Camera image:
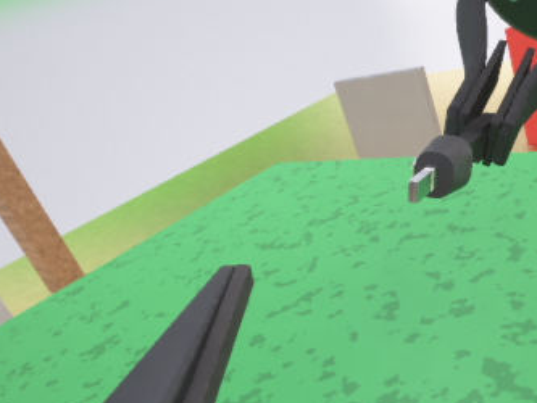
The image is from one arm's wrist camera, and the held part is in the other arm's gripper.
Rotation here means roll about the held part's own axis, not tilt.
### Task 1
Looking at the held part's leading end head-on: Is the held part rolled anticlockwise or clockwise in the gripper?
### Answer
anticlockwise
